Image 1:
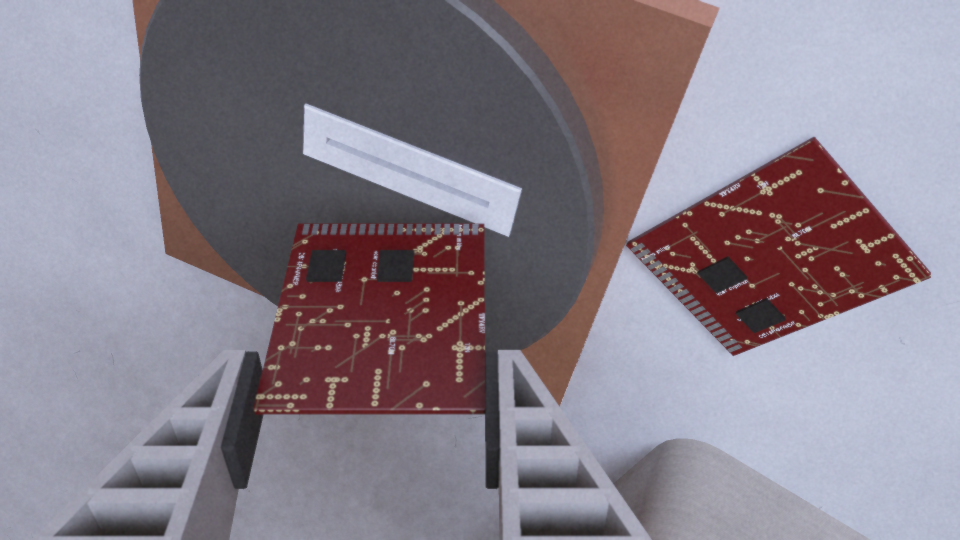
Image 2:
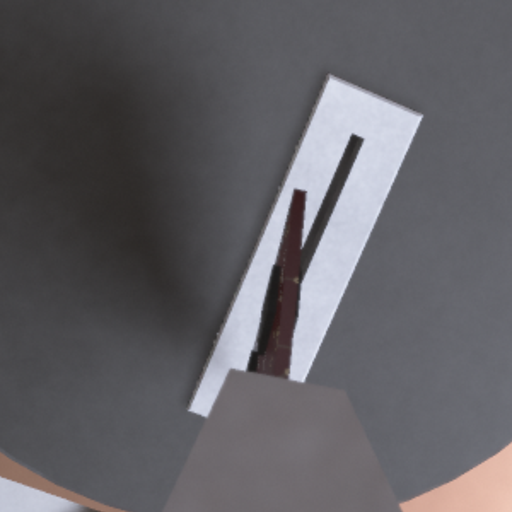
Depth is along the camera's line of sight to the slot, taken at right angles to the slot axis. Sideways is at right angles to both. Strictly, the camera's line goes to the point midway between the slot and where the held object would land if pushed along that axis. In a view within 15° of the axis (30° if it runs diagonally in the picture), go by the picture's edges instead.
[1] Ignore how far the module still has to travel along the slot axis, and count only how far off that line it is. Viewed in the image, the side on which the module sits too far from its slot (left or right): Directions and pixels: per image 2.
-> Left
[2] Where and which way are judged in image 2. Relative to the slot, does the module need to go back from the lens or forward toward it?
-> Forward toward the lens, 2 mm.
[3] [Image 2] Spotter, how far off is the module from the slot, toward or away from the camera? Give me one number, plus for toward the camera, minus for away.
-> -2 mm
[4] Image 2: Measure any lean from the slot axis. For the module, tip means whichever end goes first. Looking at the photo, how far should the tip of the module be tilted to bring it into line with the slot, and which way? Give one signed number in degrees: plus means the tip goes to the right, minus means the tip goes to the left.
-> -5°
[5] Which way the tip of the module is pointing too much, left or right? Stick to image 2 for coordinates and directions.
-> It points too much to the right.
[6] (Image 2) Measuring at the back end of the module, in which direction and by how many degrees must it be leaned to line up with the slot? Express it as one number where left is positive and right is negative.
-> -5°
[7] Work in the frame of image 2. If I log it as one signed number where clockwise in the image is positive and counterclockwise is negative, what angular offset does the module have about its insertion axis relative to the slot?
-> -10°
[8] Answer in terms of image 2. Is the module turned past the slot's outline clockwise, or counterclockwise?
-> counterclockwise
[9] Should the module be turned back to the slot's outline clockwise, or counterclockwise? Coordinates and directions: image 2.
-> clockwise
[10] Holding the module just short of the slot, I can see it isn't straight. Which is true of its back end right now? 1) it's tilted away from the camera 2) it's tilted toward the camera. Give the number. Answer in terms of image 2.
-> 1
